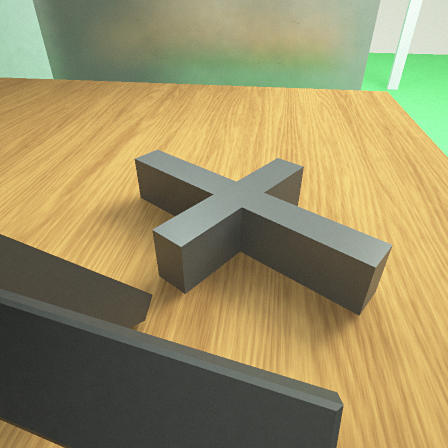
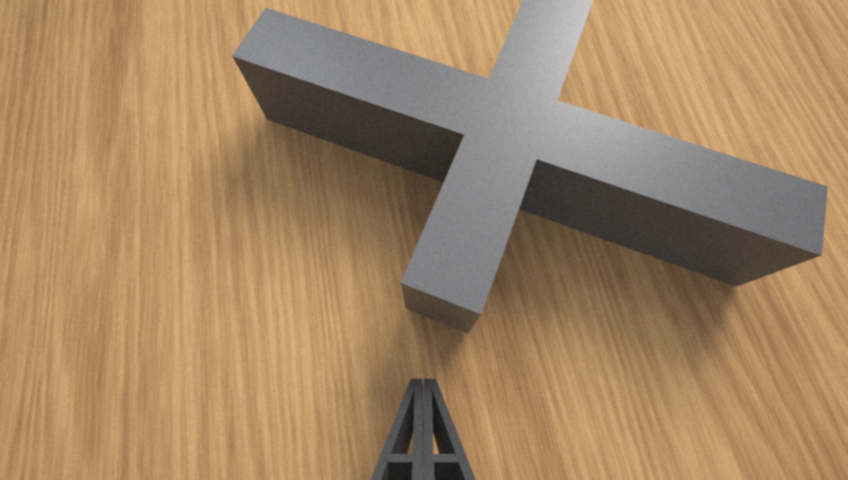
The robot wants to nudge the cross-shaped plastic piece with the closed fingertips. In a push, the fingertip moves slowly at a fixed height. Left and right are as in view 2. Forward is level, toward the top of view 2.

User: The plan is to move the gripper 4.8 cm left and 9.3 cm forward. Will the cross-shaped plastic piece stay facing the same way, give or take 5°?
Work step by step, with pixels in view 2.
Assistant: The push goes from (423, 397) to (271, 80).
In view 2, it goes mostly up.
The center of mass is at (502, 147). Projected to the push's height, it's at (497, 164).
The push's line passes left of the center of mass.
Pushing up, left of the center of mass, turns it clockwise.
Answer: No.
